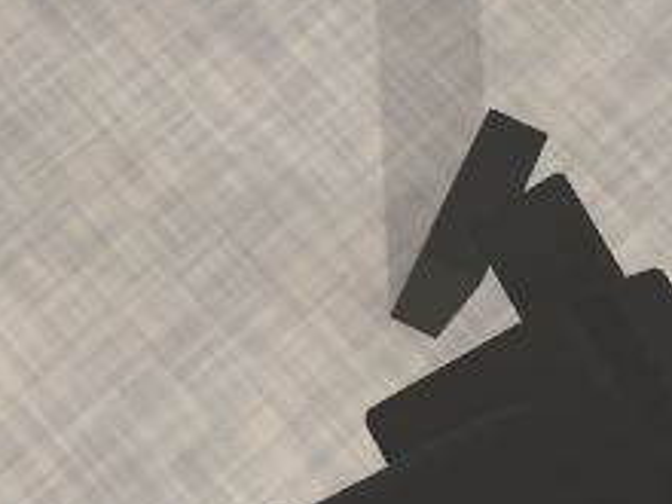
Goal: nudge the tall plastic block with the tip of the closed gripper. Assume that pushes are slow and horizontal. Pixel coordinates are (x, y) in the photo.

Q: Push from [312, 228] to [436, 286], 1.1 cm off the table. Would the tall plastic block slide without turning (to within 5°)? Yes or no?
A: No
